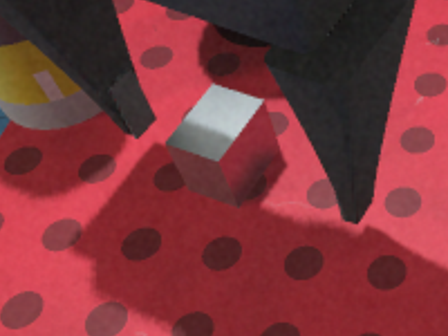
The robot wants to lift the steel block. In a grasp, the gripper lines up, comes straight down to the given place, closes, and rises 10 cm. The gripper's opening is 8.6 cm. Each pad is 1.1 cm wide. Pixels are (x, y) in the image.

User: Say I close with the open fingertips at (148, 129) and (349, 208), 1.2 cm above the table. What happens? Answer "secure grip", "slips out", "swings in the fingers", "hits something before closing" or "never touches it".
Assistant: secure grip
